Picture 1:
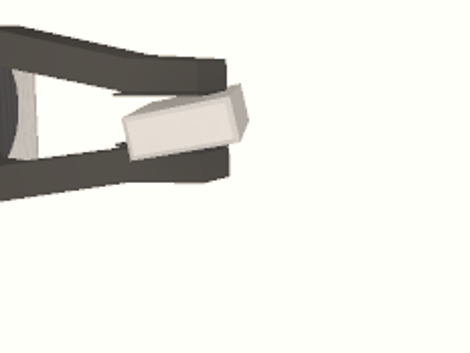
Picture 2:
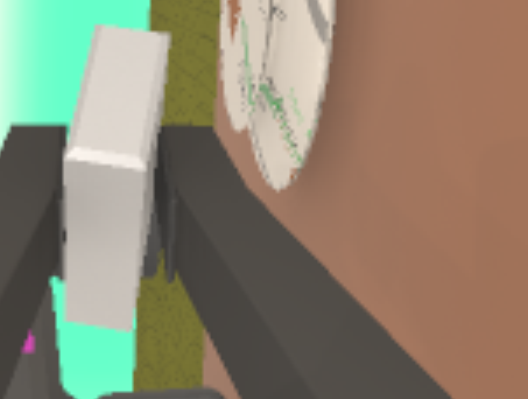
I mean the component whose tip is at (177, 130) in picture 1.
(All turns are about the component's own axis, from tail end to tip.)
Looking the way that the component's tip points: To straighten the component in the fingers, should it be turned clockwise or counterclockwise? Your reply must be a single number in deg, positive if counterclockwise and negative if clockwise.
10
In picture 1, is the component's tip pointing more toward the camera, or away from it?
toward
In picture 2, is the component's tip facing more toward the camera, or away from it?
away
